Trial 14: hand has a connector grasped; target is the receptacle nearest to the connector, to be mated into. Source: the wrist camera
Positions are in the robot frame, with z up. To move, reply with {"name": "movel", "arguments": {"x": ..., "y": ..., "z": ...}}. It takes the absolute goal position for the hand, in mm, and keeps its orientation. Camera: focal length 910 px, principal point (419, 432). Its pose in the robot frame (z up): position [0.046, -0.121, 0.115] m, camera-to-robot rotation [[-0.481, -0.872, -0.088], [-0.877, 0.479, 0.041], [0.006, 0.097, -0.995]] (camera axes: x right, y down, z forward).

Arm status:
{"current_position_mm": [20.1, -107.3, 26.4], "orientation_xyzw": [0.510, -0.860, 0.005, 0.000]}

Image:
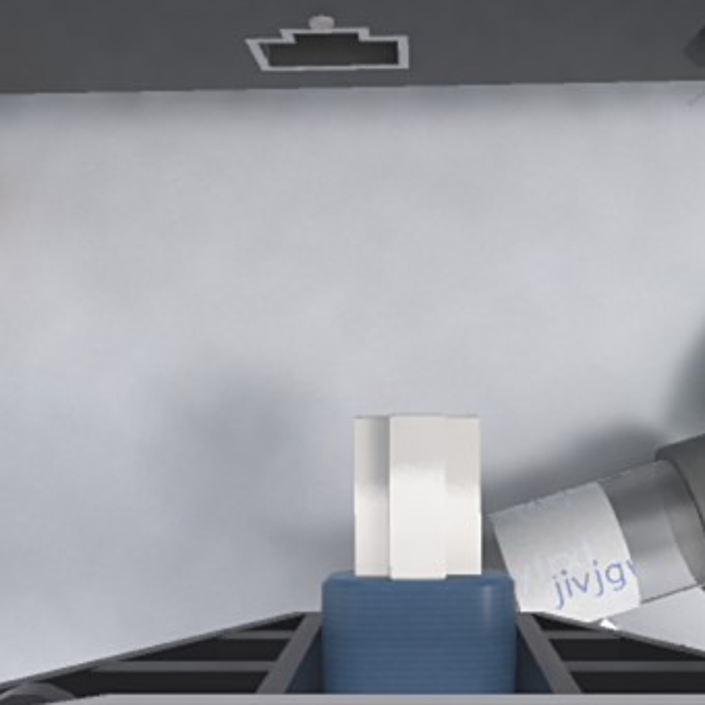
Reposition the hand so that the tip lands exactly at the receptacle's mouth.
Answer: {"name": "movel", "arguments": {"x": 53.0, "y": -116.5, "z": 28.5}}
